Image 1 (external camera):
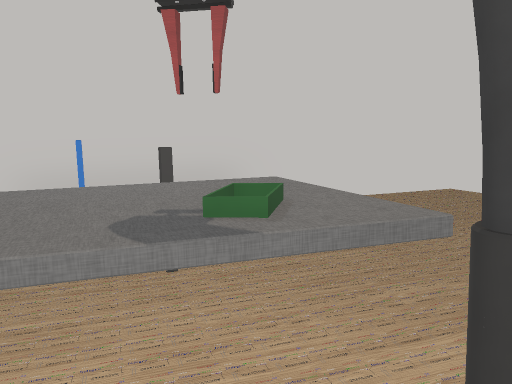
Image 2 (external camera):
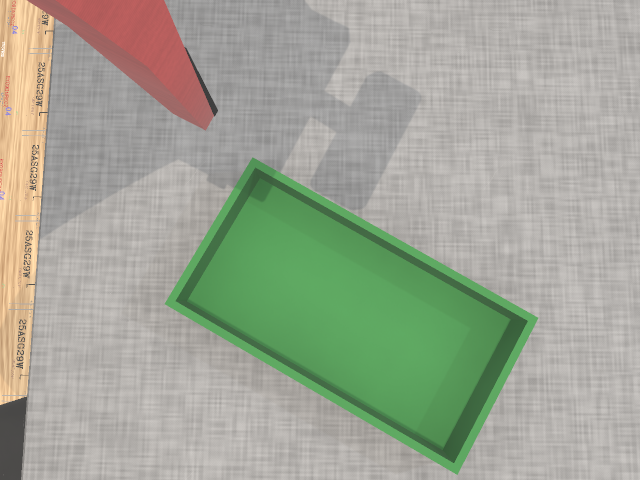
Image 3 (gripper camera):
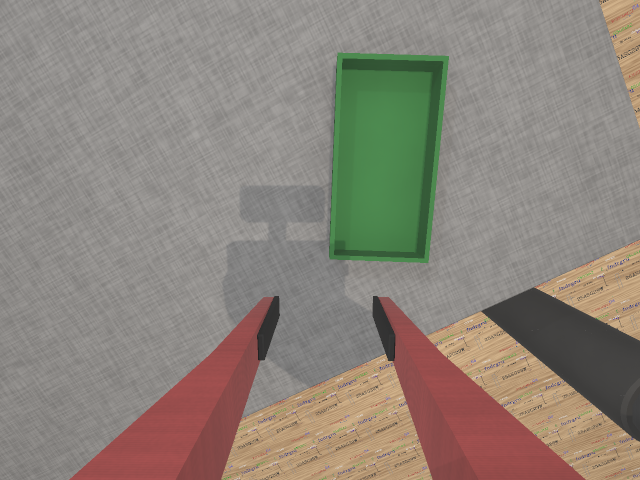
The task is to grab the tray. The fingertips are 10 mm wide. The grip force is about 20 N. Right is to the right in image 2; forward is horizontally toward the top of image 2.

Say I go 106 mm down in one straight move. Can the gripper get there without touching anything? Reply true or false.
true
